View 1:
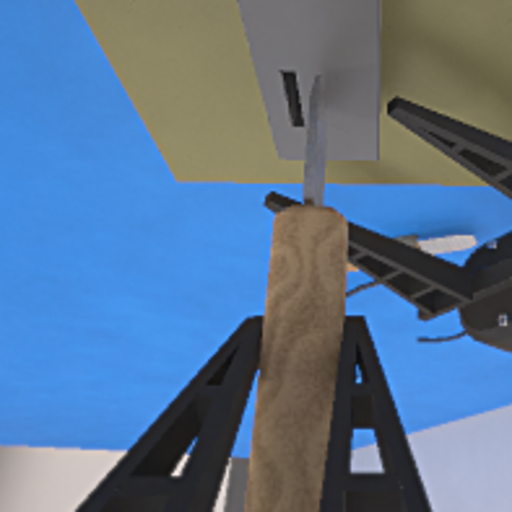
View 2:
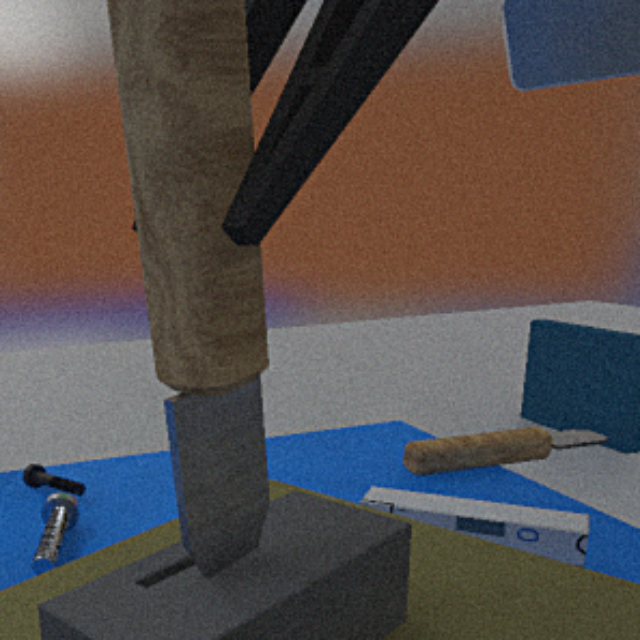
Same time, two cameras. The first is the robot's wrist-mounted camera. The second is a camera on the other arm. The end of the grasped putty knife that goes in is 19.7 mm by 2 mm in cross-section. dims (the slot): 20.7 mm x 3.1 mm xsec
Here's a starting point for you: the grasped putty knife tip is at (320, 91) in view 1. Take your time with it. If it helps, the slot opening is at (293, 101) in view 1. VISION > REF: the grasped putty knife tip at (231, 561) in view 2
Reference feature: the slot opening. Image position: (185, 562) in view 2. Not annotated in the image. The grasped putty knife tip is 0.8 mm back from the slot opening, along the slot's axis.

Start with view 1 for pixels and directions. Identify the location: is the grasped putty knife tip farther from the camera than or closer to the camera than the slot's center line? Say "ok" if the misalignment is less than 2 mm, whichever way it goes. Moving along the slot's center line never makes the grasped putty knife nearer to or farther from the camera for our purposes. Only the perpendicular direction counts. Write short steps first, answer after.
View 1: tip at (320, 91), slot at (293, 101)
View 2: tip at (231, 561), slot at (185, 562)
Let g be the gap along the axis, d the offset away from view 1's camera, and s the offset to the right in view 1
s ≈ 6.1 mm
In view 1 it looks -3.2 mm out along the axis: 0.76 g + 0.65 d - 0.02 s = -3.2
In view 2 it looks -0.3 mm out along the axis: 0.89 g - 0.24 d - 0.38 s = -0.3
Solving: g = 0.8 mm, d = -5.6 mm
Answer: Closer

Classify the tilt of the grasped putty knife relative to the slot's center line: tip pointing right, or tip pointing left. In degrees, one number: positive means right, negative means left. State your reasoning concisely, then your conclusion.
Tip at (320, 91)
50 mm back along its center line: (307, 297)
If it were straight, that would be at (301, 289)
The difference has a component of 7.1 px right
At about 5.25 px/mm, that's 7.1 / 5.25 = 1.4 mm
Its tail end leans asin(1.4 / 50) = 2° that way, so its tip points left
Answer: -2

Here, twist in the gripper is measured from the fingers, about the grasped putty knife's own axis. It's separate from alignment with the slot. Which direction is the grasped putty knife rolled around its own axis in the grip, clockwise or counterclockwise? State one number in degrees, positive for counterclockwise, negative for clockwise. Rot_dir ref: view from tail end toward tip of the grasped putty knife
0

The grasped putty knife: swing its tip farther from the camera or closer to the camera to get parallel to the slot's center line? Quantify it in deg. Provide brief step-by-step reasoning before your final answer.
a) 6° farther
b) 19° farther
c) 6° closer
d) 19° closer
If it were straight, the grasped putty knife would be seen about 48° from end-on
It's seen about 54° from end-on
Its tail end leans 54 - 48 = 6° farther from the camera, so its tip points closer to the camera
Answer: a
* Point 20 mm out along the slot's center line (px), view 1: (285, 168)
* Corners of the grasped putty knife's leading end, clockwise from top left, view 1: (316, 74), (320, 74), (325, 107), (321, 107)
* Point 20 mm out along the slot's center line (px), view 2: (179, 455)
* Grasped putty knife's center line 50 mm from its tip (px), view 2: (202, 269)
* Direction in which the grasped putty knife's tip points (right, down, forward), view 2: [0.10, 0.91, 0.40]
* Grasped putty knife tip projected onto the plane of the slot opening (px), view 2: (232, 565)
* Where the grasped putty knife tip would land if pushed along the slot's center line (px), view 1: (321, 89)
